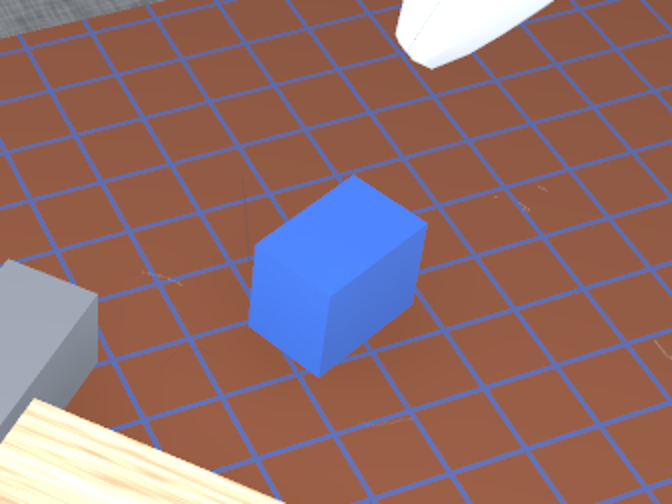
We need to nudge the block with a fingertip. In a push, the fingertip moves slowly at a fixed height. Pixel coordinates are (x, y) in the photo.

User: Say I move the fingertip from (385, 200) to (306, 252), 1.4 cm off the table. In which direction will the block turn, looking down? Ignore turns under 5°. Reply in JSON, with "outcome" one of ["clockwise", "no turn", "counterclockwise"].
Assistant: {"outcome": "counterclockwise"}

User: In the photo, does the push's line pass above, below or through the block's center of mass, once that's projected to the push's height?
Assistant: Above it

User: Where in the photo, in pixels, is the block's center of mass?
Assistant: (336, 275)

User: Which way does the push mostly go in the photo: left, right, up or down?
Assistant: left
